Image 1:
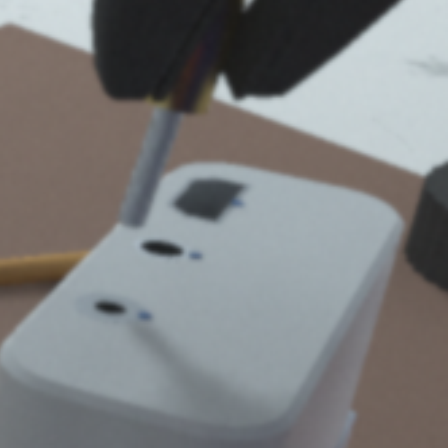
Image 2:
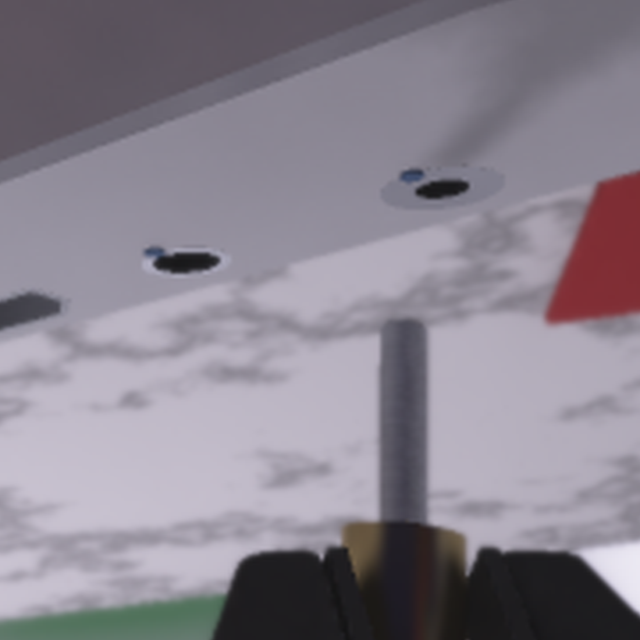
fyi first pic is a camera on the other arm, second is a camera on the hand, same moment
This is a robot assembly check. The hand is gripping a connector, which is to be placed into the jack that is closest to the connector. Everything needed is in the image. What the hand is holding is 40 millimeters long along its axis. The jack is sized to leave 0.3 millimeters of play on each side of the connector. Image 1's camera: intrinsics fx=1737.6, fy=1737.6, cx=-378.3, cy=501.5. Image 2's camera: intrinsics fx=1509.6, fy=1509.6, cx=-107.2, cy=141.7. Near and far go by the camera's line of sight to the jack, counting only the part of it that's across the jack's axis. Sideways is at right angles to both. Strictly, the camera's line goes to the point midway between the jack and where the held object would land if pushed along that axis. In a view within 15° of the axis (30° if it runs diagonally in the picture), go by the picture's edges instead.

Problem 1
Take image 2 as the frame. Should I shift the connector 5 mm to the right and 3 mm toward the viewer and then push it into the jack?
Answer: No. Swing the connector's tail end 7.4° to the right and 2.9° away from the viewer, pivoting on its tip. Then make that move, and slide it straight in.
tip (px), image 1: [129, 225]
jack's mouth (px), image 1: [110, 308]
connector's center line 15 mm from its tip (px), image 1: [164, 124]
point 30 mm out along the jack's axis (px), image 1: [153, 103]
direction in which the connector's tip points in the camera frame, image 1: [-0.18, 0.86, 0.48]
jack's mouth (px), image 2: [442, 188]
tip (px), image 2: [404, 323]
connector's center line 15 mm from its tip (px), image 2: [403, 496]
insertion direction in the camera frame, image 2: [0.00, -0.92, 0.39]
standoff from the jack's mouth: 11 mm
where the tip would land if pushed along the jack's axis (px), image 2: [388, 208]
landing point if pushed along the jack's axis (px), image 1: [115, 293]
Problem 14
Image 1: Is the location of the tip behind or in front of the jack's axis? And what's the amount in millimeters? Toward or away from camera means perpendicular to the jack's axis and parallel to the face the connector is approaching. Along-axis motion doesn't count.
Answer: 6 mm behind
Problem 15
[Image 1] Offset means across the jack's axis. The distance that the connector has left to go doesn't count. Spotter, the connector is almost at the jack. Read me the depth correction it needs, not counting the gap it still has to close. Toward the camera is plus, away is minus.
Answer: +6 mm
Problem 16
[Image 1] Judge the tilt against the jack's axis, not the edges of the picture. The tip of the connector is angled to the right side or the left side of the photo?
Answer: It is angled to the left side.
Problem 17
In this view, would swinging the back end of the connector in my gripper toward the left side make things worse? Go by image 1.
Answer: No
